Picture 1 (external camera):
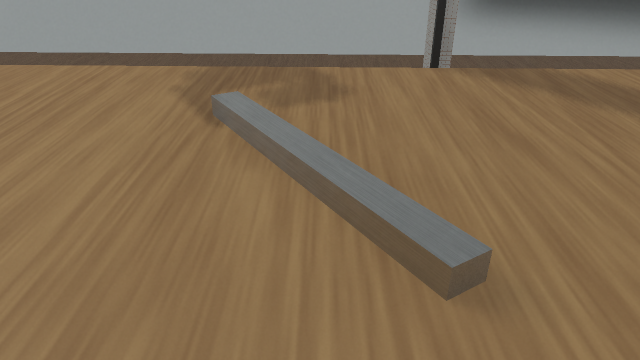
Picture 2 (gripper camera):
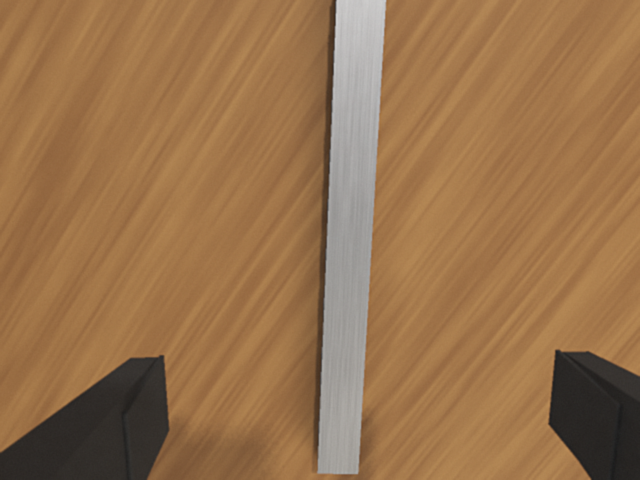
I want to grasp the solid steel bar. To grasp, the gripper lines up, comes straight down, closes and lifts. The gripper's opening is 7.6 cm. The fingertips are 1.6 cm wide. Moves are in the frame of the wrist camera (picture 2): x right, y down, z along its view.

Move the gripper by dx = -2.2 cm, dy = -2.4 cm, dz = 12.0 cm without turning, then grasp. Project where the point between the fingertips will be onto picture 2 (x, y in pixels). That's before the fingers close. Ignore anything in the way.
(288, 253)

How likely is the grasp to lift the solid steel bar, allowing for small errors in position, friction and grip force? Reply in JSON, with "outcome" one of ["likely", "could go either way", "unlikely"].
{"outcome": "likely"}

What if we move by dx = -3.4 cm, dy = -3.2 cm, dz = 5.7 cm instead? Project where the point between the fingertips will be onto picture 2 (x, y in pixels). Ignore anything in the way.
(235, 231)

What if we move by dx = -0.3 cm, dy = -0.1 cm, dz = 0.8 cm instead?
(341, 376)

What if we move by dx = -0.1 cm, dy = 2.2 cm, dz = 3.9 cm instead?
(345, 430)
